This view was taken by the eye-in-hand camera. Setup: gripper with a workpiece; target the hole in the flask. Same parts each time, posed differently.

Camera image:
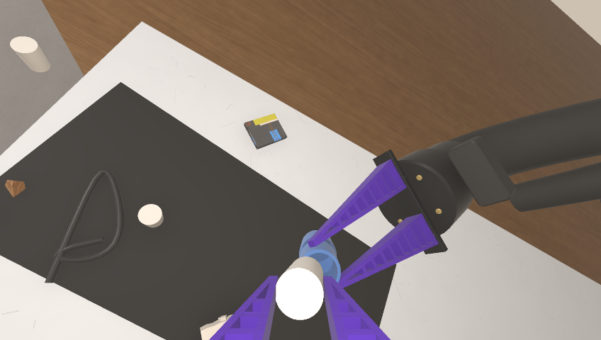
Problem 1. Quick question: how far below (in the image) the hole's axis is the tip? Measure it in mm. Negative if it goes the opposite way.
0.3
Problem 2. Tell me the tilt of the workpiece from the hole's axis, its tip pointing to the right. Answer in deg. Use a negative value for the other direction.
4.3
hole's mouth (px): (319,271)

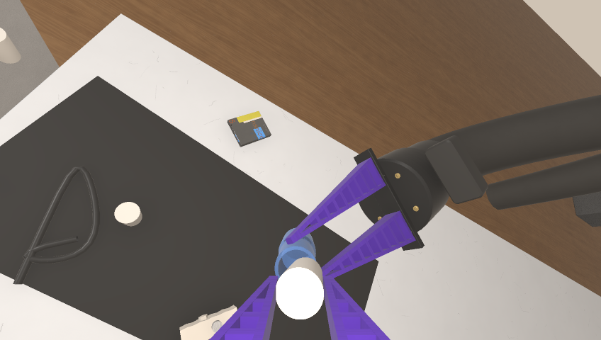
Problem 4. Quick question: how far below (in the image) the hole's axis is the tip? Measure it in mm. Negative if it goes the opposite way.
2.6
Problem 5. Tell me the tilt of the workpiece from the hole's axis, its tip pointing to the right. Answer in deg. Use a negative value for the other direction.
6.0
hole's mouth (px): (295,268)

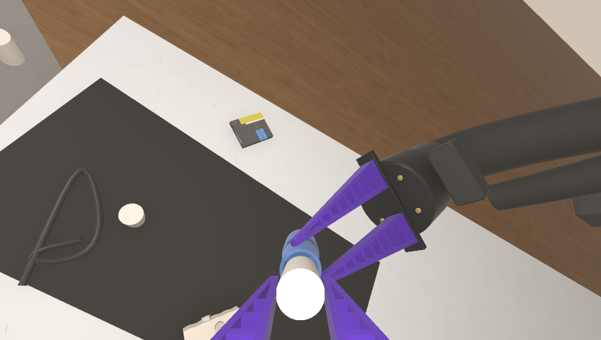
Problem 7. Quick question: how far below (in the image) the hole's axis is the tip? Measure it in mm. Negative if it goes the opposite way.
0.0
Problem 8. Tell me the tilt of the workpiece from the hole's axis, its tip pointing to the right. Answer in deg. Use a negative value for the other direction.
0.0
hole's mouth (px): (300,270)

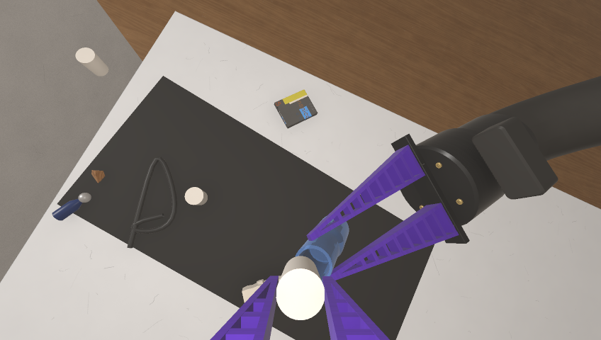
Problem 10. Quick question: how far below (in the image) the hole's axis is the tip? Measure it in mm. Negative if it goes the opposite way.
-2.5
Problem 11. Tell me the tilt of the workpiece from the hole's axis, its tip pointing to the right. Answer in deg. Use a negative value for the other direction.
-15.8
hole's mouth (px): (312,265)

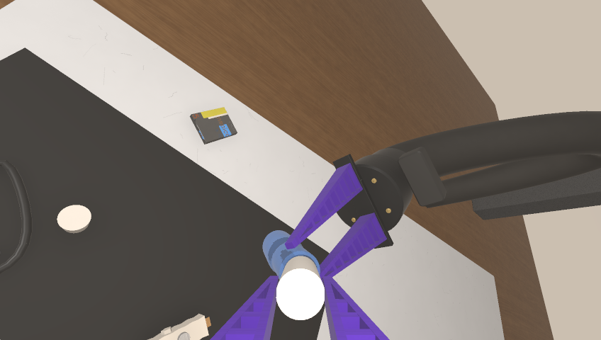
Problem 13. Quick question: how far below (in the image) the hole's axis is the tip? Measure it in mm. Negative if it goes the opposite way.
-1.9
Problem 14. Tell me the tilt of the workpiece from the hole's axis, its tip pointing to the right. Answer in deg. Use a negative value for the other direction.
13.6
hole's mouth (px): (300,272)
